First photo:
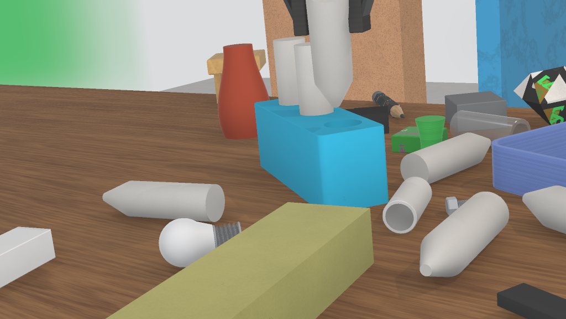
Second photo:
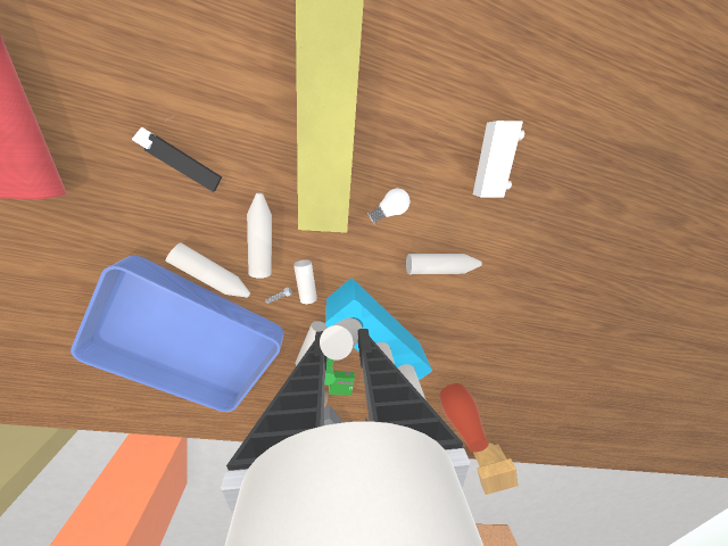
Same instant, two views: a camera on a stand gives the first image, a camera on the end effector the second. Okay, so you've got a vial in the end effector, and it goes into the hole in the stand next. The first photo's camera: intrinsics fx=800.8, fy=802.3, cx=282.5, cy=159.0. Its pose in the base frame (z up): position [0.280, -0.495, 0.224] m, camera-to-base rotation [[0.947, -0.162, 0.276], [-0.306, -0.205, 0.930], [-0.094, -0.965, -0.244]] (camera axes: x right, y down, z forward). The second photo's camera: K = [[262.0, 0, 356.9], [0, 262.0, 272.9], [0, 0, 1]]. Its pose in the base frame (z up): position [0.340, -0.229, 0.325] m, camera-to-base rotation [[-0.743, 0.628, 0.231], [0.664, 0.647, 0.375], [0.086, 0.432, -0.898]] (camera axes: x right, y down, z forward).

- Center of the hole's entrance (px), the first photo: (342, 123)
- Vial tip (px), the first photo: (335, 104)
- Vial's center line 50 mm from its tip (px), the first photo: (329, 25)
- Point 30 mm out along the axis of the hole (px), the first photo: (338, 65)
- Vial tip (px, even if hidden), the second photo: (353, 327)
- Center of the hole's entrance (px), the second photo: (352, 326)
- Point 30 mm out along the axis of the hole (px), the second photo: (354, 350)
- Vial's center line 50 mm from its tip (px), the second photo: (342, 337)
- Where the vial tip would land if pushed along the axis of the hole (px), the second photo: (352, 319)
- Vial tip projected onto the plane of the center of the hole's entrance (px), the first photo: (337, 126)

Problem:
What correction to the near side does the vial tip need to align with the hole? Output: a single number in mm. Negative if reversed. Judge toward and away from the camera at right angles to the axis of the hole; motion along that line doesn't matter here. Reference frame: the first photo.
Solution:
-7.1

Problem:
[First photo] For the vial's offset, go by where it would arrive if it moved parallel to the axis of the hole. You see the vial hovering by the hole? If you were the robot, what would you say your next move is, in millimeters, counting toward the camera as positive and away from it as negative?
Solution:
-7.1 mm

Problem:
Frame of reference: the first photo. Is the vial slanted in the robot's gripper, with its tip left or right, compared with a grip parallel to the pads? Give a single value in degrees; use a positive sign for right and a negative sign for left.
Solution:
-11

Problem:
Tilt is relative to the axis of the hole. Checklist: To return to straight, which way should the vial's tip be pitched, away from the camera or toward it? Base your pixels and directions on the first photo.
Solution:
The tip should be pitched 33° toward the camera.

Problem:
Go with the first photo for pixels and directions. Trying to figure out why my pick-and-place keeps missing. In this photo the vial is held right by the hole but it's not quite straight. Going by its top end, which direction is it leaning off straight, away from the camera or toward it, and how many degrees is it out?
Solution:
Toward the camera, 33°

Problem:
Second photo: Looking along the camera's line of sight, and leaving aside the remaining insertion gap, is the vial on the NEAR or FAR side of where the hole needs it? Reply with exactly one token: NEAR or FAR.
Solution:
NEAR
